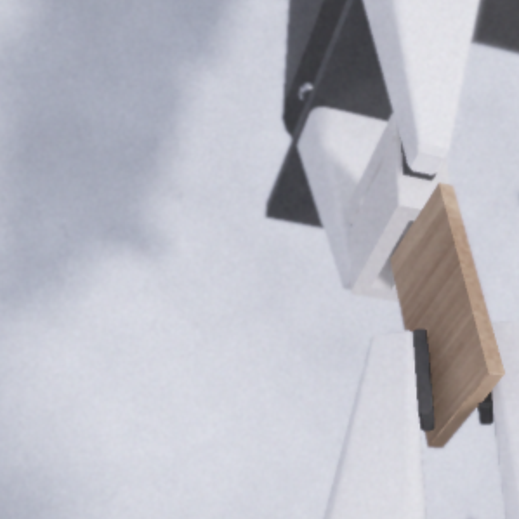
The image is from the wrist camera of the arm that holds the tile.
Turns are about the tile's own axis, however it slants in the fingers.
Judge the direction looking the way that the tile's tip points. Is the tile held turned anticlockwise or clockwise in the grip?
Clockwise
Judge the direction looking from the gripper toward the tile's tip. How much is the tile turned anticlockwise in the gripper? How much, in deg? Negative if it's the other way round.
-30
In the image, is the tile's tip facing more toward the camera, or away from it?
Away
